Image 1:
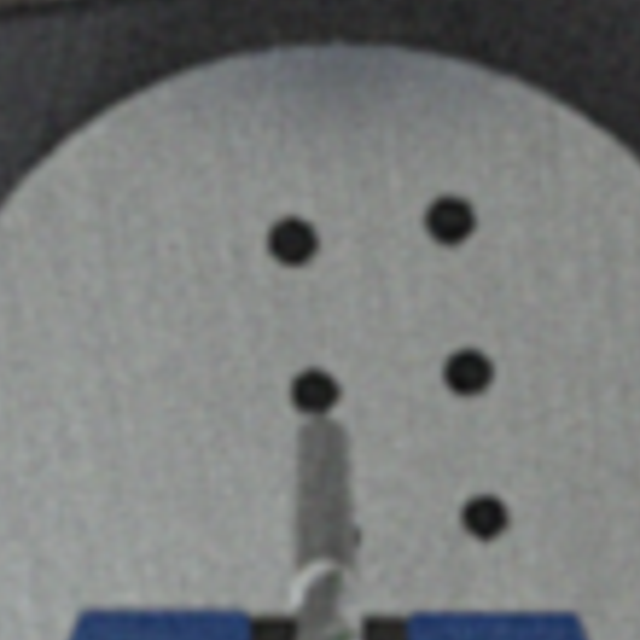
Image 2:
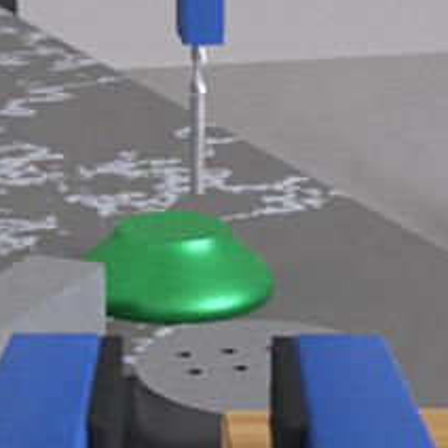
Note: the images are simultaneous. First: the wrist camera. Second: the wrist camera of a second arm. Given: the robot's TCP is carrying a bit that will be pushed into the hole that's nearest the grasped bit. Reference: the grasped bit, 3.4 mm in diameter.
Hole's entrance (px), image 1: x=293, y=242
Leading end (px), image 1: x=322, y=442
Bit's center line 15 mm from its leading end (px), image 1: x=324, y=532
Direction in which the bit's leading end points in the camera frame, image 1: [-0.01, -0.42, 0.91]
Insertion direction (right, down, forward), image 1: [0.01, -0.42, 0.91]
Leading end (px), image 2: x=196, y=194
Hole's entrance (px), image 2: x=193, y=371
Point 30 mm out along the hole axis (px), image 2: x=195, y=257
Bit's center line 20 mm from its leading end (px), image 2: x=197, y=110
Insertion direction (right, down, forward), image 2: [-0.01, 0.92, 0.39]
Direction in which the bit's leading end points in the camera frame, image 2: [-0.01, 0.93, 0.38]
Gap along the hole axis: 45 mm
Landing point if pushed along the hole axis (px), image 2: x=195, y=367
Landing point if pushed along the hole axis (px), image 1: x=329, y=250
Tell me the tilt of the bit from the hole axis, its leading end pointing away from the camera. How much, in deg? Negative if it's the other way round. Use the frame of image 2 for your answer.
-1
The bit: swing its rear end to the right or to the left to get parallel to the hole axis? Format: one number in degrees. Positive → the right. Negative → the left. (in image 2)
0
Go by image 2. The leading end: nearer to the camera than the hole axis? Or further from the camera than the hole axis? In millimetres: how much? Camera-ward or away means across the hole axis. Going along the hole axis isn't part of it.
3 mm further
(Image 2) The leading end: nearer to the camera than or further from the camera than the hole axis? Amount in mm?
3 mm further
